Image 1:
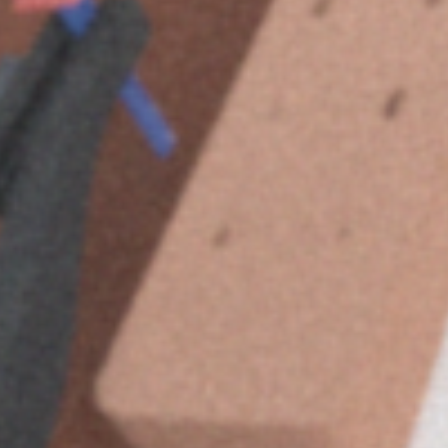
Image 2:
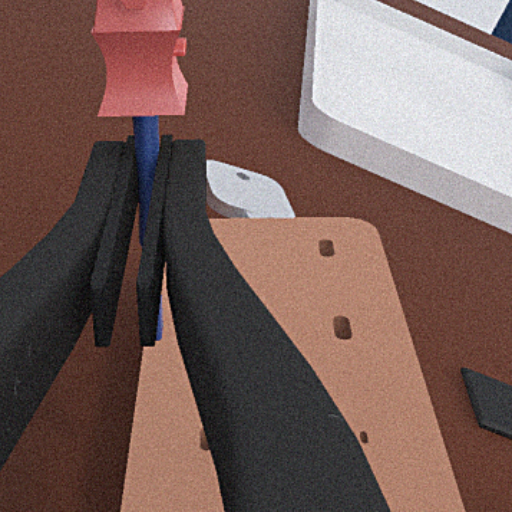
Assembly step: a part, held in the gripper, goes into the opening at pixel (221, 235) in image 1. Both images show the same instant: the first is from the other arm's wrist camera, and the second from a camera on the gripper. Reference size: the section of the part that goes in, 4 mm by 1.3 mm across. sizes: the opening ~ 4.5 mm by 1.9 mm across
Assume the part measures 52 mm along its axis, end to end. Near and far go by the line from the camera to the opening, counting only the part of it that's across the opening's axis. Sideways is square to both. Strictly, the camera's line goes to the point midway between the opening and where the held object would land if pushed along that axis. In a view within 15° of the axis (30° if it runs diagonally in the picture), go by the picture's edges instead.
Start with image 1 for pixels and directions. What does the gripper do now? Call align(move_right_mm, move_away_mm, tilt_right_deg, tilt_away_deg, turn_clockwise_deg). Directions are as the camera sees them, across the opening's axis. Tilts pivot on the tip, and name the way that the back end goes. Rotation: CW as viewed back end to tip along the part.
align(-0.1, -9.3, 0, 0, 0)
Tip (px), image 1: (167,148)
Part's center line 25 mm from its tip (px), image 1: (86,20)
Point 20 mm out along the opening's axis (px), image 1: (160,138)
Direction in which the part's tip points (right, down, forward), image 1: [0.40, 0.69, 0.61]
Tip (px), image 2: (157,332)
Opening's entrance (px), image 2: (207,438)
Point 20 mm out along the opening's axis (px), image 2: (203,303)
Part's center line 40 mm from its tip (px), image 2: (140,35)
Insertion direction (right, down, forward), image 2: [0.02, 0.93, 0.37]
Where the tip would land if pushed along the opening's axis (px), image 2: (161,404)
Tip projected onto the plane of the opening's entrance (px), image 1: (200,200)
